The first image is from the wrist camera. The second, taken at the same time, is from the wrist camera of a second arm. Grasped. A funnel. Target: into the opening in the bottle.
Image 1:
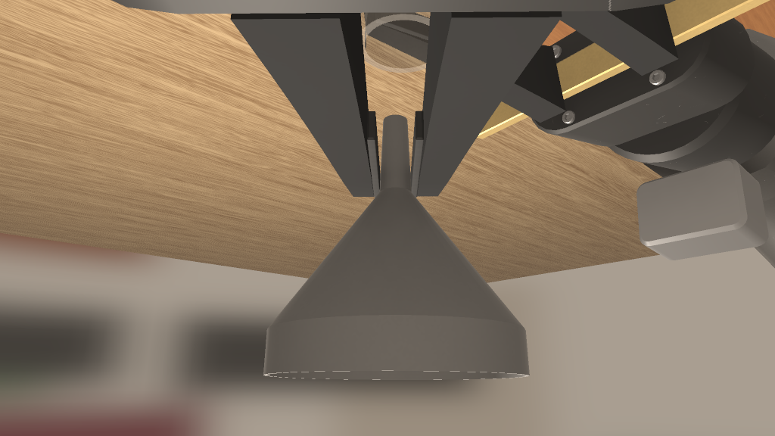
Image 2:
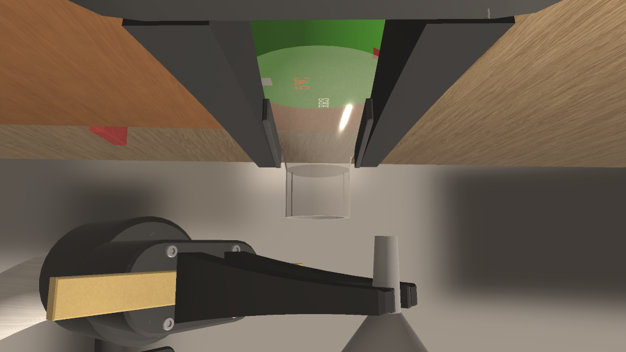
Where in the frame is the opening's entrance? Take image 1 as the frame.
(403, 45)
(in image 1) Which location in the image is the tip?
(395, 121)
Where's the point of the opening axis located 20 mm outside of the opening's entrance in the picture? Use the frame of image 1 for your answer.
(403, 120)
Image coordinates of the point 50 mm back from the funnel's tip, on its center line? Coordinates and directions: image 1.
(395, 296)
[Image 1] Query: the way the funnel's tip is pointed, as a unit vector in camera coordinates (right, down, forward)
[0.00, -0.94, 0.33]
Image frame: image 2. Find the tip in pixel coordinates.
(386, 236)
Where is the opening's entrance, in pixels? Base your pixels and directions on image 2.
(317, 217)
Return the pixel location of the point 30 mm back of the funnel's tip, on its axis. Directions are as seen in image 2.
(386, 338)
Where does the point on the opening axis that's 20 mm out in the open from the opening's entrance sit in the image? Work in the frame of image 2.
(317, 277)
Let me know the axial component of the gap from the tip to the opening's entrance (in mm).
6.5 mm
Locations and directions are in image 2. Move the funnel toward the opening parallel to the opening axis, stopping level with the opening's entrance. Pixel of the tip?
(385, 214)
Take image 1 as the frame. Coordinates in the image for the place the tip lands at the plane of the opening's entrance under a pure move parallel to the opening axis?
(395, 100)
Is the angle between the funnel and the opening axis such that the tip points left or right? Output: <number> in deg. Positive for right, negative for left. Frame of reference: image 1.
-0.1
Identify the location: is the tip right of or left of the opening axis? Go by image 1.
left
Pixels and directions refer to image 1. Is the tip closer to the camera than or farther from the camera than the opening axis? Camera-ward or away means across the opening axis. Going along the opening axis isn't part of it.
farther
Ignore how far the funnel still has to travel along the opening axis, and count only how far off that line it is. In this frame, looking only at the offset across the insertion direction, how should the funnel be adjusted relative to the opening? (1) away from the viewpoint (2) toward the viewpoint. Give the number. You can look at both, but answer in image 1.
2
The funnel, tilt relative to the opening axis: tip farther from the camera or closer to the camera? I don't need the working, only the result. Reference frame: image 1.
farther
